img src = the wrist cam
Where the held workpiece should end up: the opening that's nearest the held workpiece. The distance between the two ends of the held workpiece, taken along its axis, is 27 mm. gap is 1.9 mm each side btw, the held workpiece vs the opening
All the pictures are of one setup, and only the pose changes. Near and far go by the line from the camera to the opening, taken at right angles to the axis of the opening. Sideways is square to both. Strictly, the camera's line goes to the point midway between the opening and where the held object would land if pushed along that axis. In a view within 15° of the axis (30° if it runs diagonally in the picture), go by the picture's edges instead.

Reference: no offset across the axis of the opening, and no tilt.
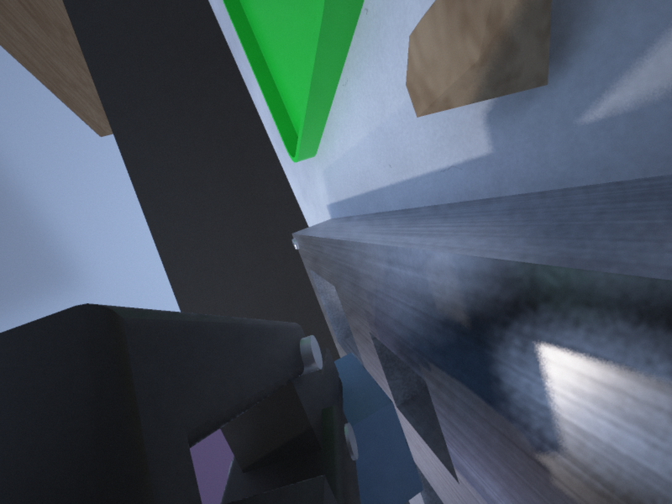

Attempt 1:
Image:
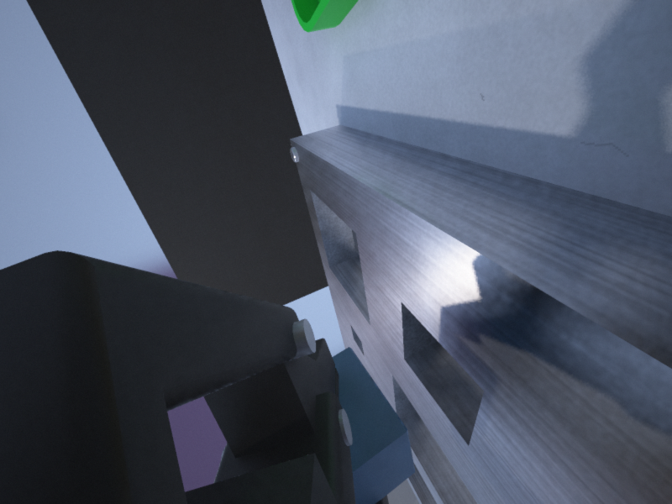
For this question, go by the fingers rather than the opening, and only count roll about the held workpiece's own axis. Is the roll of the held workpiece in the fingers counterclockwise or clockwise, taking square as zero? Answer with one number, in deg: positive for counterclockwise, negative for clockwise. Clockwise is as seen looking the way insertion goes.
-24

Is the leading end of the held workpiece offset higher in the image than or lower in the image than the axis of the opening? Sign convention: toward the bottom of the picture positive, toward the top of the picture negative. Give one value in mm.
1

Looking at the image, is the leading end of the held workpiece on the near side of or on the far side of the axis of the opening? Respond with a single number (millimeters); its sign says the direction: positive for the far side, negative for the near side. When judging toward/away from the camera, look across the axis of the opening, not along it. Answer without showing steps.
2

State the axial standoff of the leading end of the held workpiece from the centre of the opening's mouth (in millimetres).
15

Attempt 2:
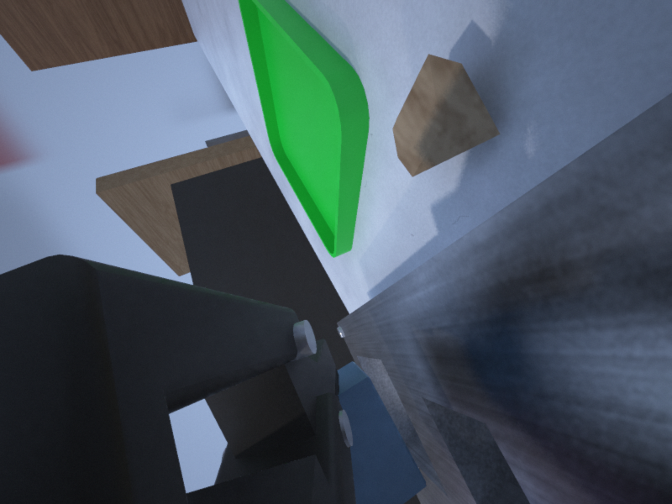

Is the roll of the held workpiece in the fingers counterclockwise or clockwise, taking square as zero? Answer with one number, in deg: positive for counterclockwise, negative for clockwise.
22

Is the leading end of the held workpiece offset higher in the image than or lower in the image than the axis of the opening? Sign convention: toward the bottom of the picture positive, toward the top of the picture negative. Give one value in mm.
-19

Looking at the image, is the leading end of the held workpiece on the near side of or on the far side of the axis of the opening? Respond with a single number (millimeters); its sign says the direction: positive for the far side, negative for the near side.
1

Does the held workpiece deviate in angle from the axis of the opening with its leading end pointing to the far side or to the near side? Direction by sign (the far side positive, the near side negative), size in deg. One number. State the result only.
-5

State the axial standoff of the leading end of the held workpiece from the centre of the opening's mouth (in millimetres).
12

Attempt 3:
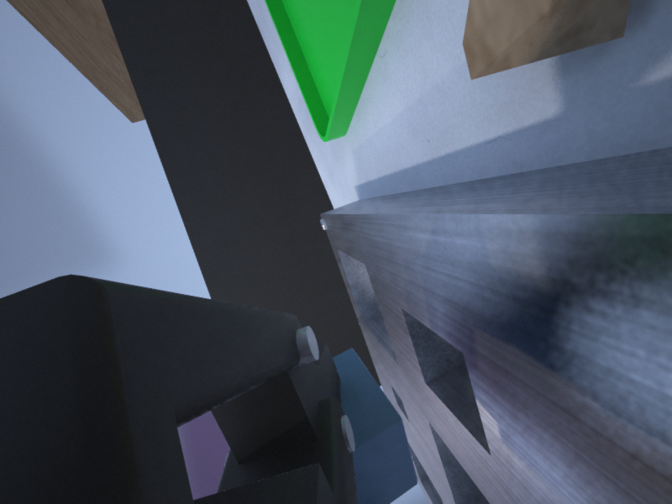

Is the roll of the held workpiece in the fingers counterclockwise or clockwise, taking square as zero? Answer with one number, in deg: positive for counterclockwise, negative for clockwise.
-13

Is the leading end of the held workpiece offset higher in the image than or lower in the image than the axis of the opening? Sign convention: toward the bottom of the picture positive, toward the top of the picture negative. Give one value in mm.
2

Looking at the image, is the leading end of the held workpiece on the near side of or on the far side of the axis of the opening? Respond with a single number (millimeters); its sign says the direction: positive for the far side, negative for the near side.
1

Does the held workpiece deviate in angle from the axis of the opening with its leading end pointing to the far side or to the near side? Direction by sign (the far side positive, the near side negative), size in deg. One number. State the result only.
4

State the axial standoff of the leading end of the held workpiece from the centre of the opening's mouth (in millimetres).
17

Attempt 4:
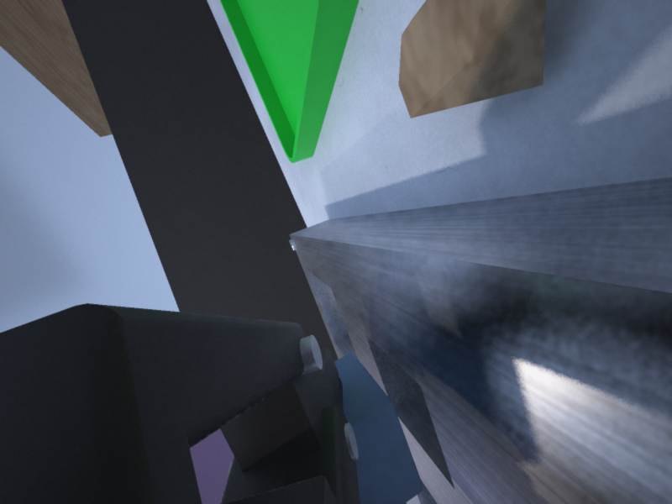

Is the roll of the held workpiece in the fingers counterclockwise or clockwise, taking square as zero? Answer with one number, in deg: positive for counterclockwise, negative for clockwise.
0

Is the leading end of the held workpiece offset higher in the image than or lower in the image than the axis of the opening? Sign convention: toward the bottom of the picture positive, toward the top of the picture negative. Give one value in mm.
0

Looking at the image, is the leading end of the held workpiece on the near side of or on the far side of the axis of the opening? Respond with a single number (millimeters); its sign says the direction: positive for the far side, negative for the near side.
0

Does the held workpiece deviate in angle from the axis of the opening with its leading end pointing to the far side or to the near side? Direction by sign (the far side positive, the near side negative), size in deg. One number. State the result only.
0

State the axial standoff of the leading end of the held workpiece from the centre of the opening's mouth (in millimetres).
5

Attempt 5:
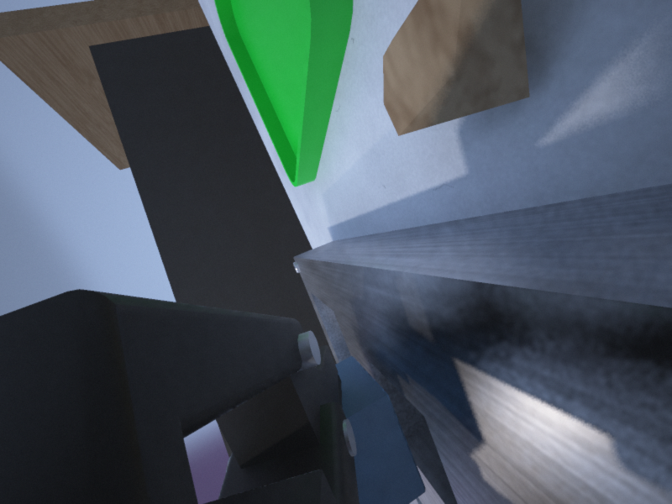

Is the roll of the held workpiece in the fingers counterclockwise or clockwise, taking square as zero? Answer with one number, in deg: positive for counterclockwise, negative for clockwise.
7

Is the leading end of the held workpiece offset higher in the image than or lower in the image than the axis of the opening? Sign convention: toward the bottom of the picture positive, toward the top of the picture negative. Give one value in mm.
-6

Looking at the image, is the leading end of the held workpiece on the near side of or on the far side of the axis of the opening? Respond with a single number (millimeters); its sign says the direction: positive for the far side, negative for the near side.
2

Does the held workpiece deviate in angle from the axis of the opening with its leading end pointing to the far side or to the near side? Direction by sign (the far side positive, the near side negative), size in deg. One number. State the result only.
0

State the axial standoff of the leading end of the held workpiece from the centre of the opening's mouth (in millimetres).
3

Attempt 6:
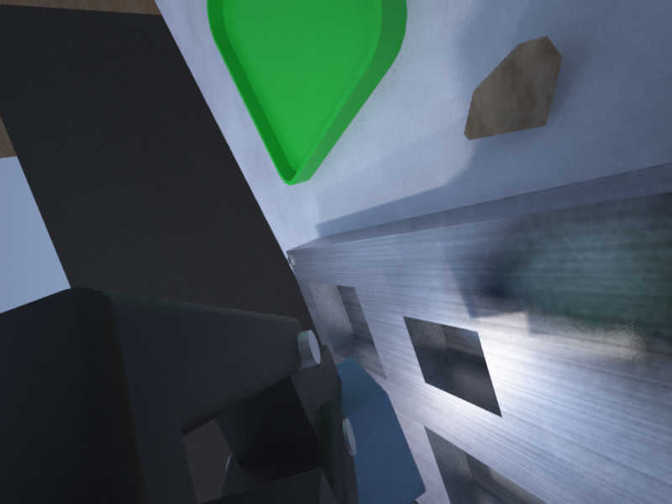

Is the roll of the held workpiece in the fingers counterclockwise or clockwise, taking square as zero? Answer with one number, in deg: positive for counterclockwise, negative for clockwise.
8

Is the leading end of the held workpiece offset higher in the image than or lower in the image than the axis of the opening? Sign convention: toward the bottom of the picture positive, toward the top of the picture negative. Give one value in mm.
-1

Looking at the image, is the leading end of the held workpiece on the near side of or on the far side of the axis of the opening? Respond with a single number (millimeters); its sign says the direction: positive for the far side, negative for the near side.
-5

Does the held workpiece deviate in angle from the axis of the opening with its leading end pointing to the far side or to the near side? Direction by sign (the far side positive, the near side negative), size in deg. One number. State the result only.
-12

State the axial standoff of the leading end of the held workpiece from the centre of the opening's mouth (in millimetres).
28
